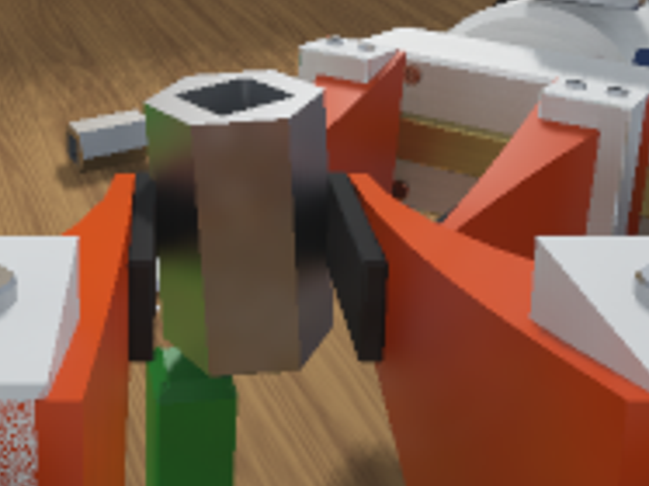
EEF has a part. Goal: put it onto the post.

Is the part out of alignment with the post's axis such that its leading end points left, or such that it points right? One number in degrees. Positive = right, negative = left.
6

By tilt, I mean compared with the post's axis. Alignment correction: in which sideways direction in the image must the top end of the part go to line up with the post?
Right

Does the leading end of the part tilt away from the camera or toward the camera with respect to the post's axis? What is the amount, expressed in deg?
toward, 5°

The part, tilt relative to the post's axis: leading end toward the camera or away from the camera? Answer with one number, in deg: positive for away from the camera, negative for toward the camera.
-5

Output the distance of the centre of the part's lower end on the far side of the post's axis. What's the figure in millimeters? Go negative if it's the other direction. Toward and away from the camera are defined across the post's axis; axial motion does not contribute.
0.9

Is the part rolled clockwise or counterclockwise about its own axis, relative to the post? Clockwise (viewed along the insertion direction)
counterclockwise

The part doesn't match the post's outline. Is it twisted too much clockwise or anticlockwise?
anticlockwise

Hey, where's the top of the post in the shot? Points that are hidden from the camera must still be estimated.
(191, 362)

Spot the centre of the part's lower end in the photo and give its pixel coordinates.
(248, 334)

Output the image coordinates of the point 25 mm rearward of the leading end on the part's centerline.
(236, 130)

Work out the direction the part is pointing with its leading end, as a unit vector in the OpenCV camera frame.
[0.07, 0.96, 0.25]

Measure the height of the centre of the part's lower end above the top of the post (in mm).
3.8 mm

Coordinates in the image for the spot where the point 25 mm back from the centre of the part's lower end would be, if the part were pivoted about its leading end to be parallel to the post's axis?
(258, 138)

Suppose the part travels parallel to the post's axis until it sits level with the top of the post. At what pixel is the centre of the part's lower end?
(247, 361)

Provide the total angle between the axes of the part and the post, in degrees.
7°
